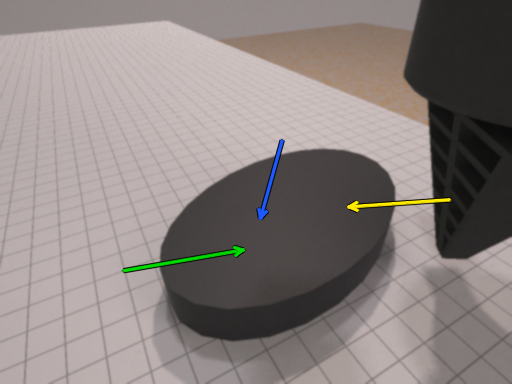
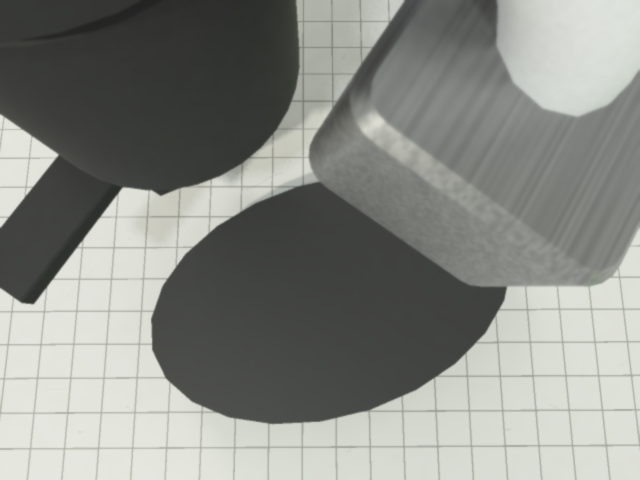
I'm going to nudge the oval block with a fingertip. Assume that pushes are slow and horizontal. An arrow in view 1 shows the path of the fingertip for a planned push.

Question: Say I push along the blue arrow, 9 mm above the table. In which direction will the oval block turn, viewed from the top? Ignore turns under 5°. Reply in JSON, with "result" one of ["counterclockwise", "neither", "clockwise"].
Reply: {"result": "counterclockwise"}
